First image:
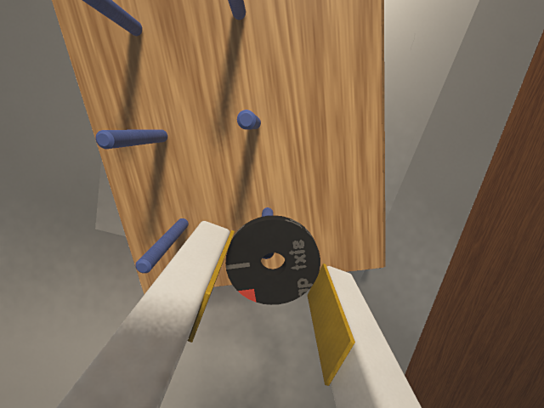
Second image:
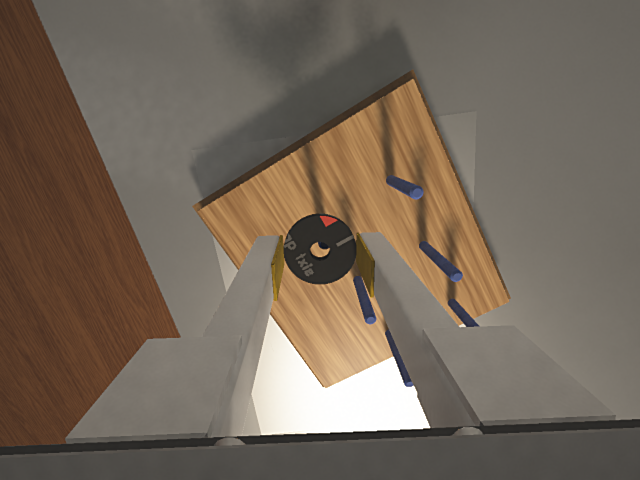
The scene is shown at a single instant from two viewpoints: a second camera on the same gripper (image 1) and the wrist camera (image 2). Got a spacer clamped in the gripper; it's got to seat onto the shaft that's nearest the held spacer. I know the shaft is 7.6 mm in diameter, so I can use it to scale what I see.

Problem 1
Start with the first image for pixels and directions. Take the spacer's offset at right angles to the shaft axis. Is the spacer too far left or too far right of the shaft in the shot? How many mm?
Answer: Right, 3.0 mm
